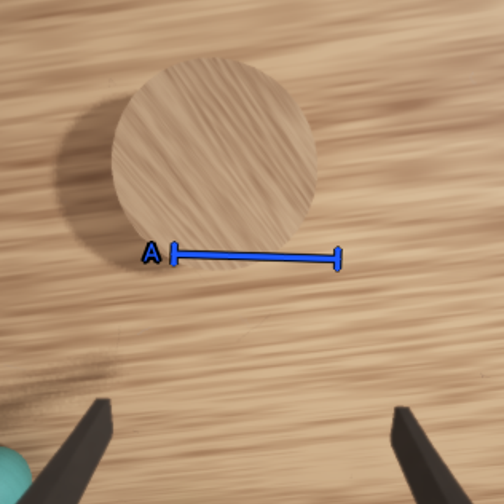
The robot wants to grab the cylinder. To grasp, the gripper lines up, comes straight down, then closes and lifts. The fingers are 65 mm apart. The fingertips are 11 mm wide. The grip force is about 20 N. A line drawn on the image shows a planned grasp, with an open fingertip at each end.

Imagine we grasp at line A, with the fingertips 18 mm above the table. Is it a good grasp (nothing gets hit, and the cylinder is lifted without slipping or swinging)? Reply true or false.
false
